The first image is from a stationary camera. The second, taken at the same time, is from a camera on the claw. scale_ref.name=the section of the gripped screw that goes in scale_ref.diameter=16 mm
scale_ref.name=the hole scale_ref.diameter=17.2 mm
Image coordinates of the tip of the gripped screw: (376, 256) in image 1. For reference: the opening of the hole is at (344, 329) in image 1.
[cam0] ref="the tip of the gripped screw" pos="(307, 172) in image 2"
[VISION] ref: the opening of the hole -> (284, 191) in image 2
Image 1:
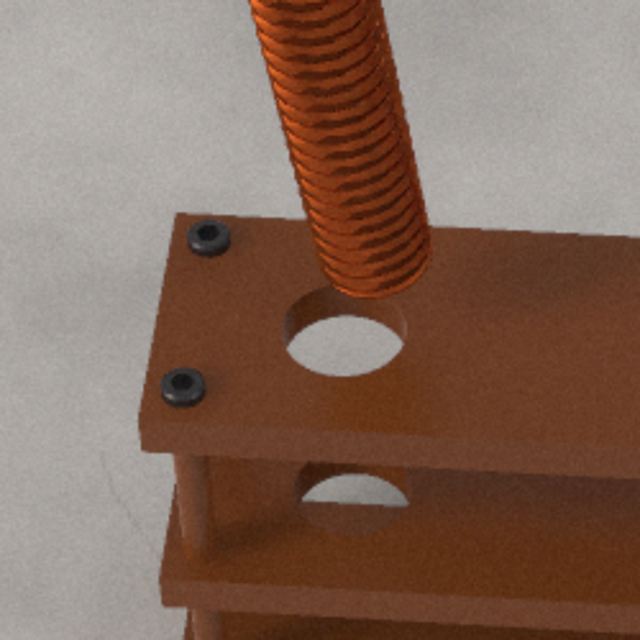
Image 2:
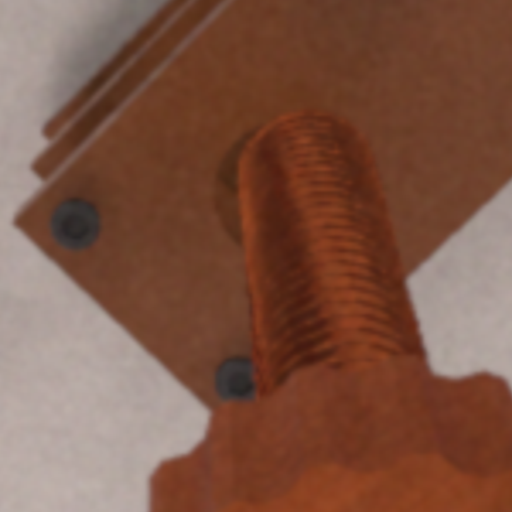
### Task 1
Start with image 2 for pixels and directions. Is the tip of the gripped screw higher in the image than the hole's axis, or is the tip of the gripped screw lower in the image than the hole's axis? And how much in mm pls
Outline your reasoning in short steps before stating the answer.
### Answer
Leading end at (307, 172), hole at (284, 191)
Gap along the axis ≈ 12.4 mm
Pushed straight in, it lands at (299, 152)
Its miss has a component of 39.4 px up in the image
Scale that way ≈ 8.23 px/mm
Offset = 39.4 / 8.23 = 4.8 mm
=> Higher, 4.8 mm
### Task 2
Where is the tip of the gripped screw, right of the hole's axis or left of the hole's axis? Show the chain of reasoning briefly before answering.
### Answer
Leading end at (307, 172), hole at (284, 191)
Gap along the axis ≈ 12.4 mm
Pushed straight in, it lands at (299, 152)
Its miss has a component of 14.1 px right
Scale that way ≈ 8.32 px/mm
Offset = 14.1 / 8.32 = 1.7 mm
=> Right
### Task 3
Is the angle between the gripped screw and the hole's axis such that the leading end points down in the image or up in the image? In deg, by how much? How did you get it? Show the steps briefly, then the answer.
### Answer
Leading end at (307, 172)
50 mm back along its center line: (339, 361)
If it were straight, that would be at (348, 281)
The difference has a component of 82.4 px down in the image
At about 10.71 px/mm, that's 82.4 / 10.71 = 7.7 mm
Its rear end leans asin(7.7 / 50) = 9° that way, so its leading end points up in the image
=> Up, 9°
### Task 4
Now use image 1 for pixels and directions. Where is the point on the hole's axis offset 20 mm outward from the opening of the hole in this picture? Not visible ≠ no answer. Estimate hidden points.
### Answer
(339, 225)
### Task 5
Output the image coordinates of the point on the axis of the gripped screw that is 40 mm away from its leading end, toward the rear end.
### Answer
(327, 52)
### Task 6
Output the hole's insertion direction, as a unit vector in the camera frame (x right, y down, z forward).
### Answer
[-0.01, 0.61, 0.79]
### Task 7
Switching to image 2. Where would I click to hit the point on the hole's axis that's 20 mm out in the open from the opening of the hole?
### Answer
(296, 228)
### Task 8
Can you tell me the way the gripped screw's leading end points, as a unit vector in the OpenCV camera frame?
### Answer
[0.00, -0.45, 0.89]
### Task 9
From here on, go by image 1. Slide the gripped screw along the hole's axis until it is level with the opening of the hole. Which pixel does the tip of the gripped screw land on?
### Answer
(379, 319)
